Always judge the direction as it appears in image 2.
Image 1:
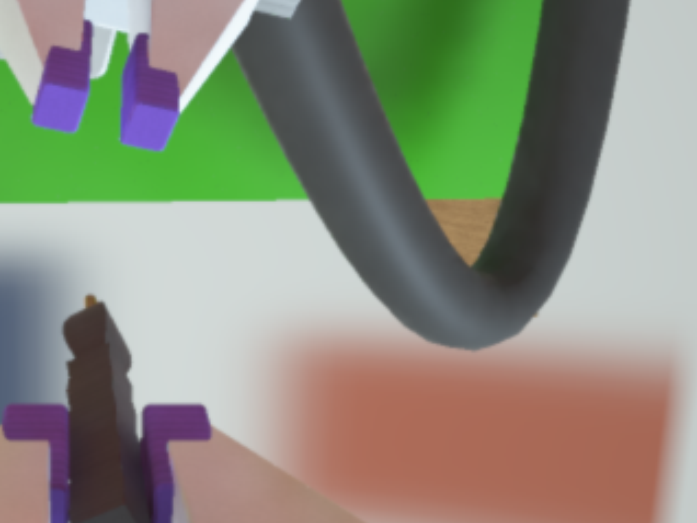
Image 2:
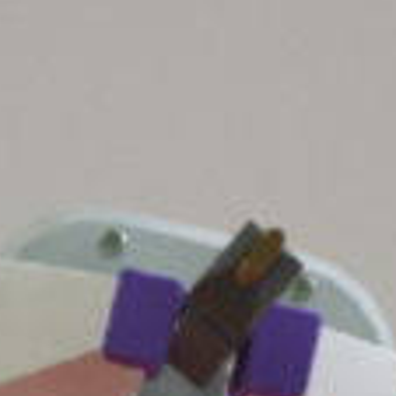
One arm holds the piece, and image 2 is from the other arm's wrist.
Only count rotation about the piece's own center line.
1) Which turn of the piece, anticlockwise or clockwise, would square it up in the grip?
anticlockwise
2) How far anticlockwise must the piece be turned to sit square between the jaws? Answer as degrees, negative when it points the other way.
27
